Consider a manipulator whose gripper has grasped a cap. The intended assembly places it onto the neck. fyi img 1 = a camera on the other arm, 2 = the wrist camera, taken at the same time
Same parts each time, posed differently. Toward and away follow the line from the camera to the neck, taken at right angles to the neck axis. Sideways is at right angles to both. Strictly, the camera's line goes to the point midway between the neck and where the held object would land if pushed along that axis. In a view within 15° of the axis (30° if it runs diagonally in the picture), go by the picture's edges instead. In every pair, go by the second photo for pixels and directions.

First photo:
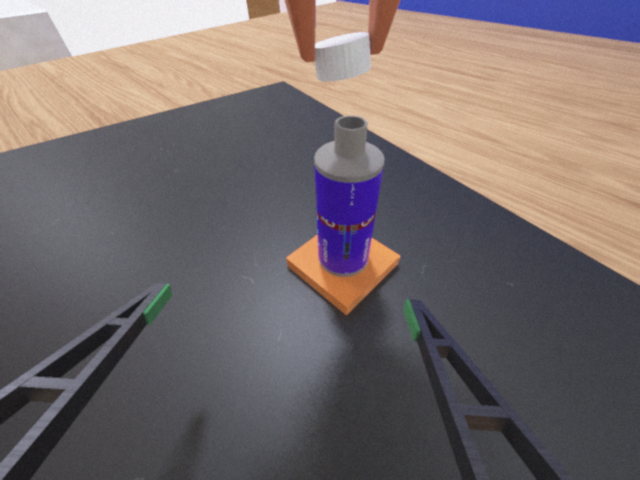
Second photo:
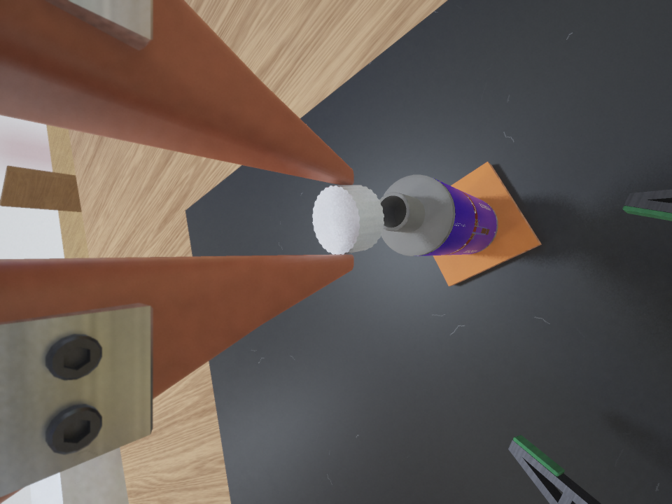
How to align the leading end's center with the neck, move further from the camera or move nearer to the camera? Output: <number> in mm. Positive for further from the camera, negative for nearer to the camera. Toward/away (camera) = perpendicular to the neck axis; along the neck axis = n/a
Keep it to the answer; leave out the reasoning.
-0.4
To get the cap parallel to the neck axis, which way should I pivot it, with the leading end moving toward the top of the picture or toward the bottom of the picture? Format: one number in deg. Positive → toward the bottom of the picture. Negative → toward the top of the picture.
10
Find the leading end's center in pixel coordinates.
(358, 218)

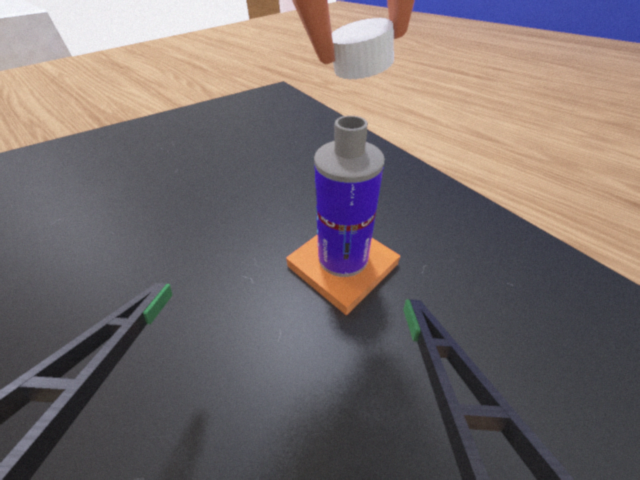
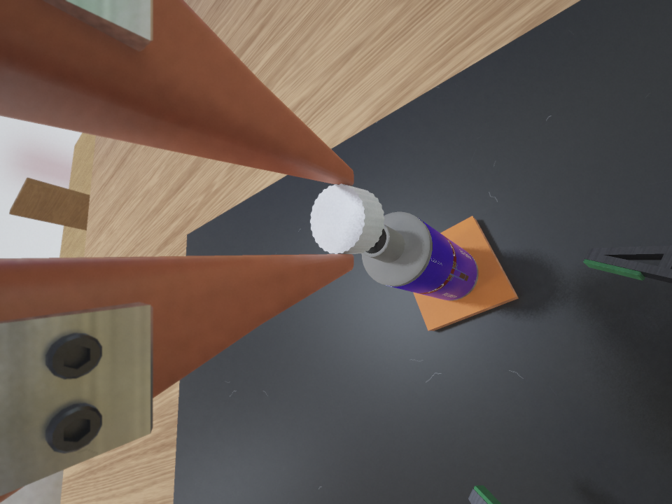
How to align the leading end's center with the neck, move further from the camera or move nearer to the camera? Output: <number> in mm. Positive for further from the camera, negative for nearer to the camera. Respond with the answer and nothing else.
8.7
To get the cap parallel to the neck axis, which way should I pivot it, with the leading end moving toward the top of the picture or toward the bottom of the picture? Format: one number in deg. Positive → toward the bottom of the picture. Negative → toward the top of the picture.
11
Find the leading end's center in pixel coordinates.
(356, 221)

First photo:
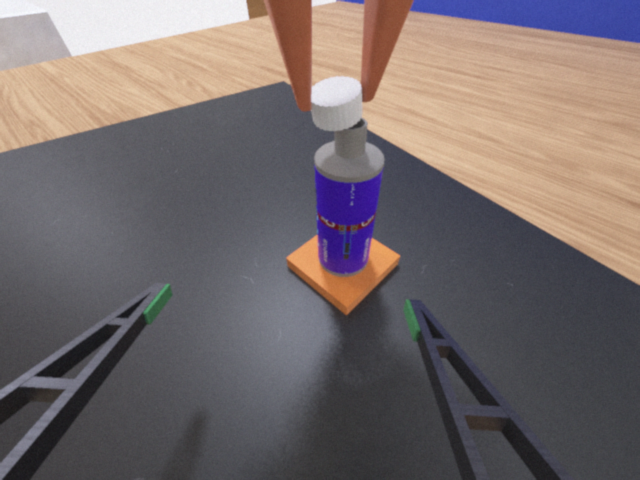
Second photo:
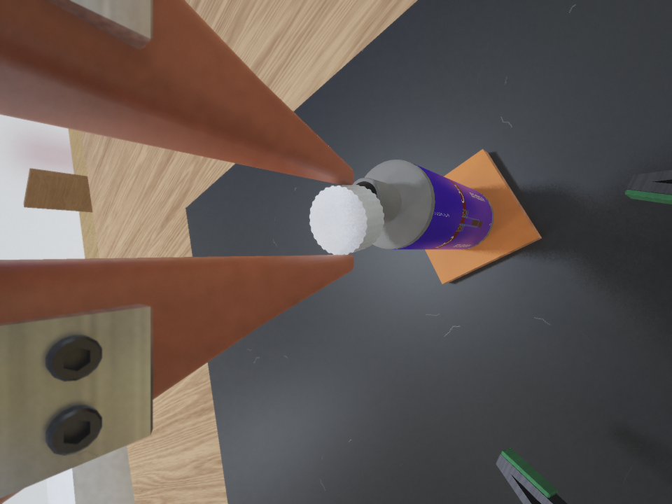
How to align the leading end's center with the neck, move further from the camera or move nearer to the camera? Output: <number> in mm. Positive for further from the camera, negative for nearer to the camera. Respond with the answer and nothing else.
1.7
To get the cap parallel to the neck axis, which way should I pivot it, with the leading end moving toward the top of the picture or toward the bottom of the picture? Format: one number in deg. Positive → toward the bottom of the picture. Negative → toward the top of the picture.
9
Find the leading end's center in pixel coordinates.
(355, 217)
